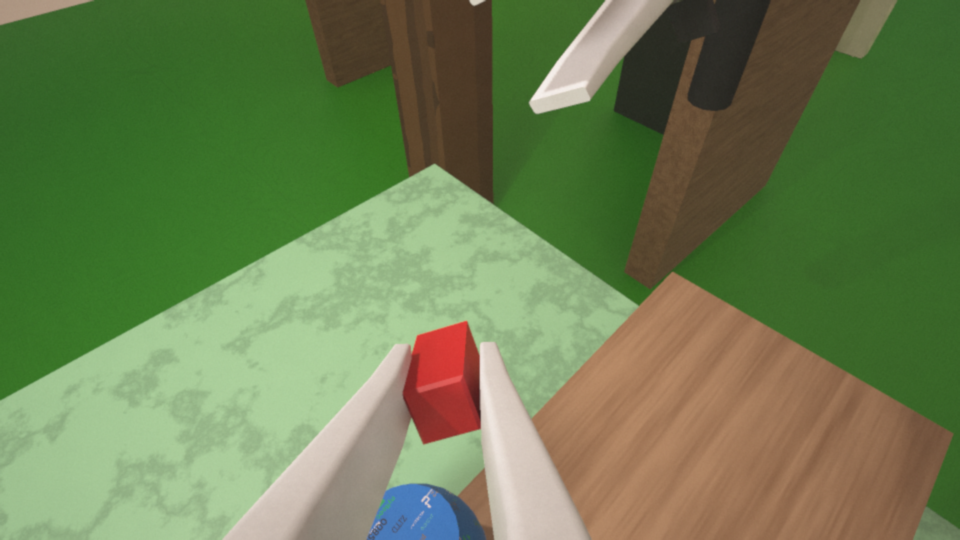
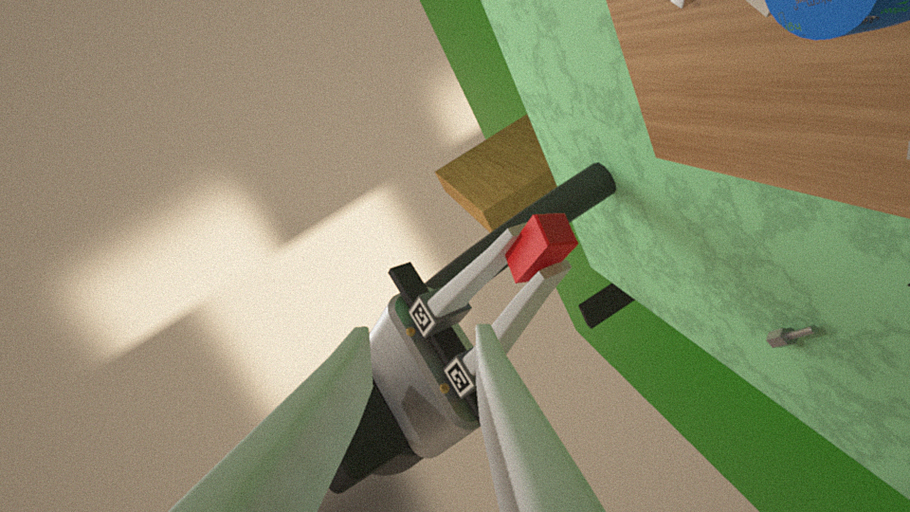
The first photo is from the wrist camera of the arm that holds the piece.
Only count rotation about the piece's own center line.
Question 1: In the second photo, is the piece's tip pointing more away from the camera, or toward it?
toward

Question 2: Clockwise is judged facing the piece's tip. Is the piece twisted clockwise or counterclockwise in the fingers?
clockwise

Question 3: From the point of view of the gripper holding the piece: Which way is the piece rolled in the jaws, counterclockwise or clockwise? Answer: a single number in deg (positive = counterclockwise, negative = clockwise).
17
